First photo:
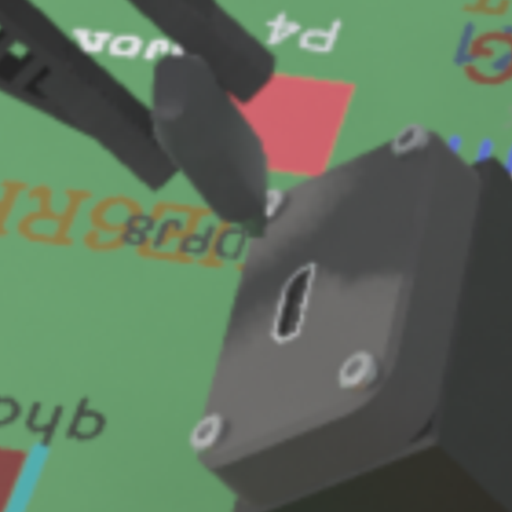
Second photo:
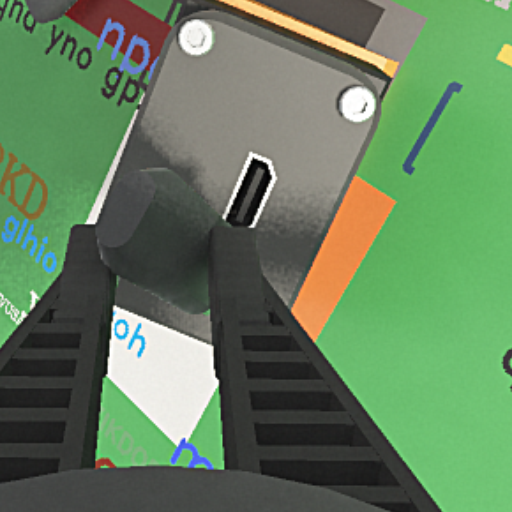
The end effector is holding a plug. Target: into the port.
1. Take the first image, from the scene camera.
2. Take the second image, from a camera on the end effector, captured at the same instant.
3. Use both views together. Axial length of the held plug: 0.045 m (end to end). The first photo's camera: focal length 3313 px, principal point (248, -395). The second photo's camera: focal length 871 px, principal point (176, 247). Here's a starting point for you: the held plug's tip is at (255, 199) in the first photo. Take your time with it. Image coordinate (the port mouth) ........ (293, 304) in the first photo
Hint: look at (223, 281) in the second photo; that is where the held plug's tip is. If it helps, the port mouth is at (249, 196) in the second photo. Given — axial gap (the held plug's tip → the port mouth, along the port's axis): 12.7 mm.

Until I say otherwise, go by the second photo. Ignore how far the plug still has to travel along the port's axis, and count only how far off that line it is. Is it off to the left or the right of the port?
left
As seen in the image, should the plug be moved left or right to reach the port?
Right
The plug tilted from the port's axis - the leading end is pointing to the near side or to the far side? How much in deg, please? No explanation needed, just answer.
far side, 29°
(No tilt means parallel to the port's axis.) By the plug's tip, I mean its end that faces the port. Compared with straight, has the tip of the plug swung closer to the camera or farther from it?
farther
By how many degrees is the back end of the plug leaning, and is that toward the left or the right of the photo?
19°, toward the left.
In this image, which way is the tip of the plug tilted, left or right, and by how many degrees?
Right, 19 degrees
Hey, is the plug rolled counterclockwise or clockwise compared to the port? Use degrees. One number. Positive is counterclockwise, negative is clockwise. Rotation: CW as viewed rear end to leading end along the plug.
-3
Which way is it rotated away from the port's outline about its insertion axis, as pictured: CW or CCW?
CW
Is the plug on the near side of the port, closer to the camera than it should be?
No
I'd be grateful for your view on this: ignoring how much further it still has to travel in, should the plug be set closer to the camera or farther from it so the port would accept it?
closer
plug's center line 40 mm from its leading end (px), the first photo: (180, 100)
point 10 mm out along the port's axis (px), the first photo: (254, 267)
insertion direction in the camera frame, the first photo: [0.64, 0.68, 0.35]
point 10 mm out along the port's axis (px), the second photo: (248, 209)
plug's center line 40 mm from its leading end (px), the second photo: (139, 219)
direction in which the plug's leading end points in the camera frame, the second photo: [0.34, 0.25, 0.90]
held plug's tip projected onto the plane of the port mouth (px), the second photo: (227, 260)
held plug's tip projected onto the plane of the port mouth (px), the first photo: (303, 246)
